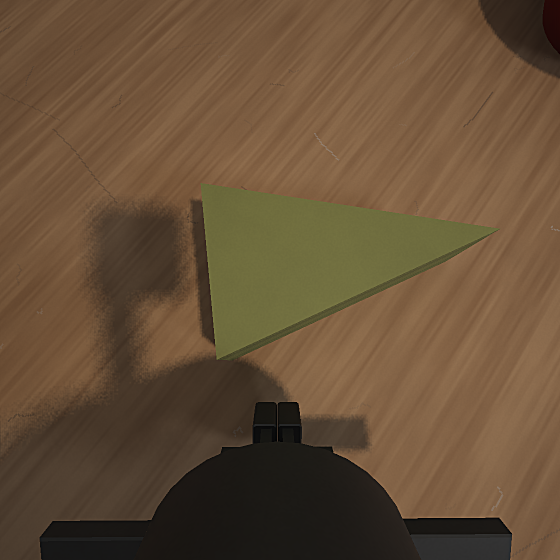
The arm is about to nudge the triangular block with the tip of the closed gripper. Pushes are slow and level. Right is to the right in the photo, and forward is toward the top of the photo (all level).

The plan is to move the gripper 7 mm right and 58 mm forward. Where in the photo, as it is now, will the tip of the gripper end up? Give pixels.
(292, 292)

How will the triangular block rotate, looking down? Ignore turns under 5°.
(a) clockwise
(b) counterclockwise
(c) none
a

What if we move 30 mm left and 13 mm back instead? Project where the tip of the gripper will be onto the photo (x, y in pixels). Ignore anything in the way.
(201, 465)
